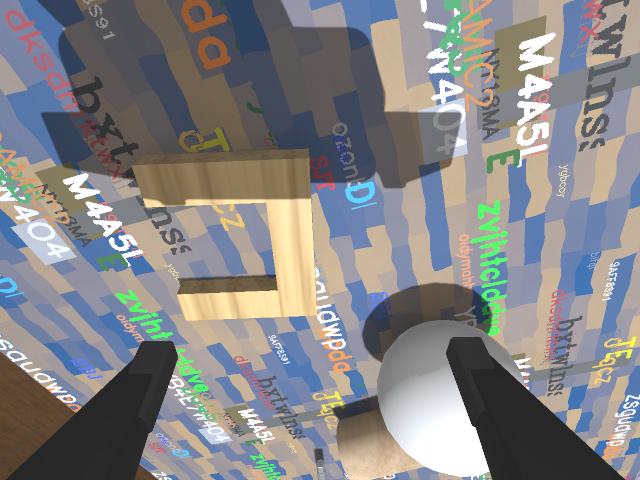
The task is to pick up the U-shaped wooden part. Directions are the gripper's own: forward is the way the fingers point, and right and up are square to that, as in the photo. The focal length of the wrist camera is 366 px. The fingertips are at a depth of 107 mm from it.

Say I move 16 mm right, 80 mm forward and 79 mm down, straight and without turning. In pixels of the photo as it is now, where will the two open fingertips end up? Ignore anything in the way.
[273, 324] and [405, 322]

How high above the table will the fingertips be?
-6 mm

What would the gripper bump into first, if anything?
The ball

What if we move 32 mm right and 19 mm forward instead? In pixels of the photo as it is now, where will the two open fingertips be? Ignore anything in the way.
[289, 301] and [522, 298]

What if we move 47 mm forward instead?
[212, 251] and [411, 249]

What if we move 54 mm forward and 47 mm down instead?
[231, 321] and [393, 319]
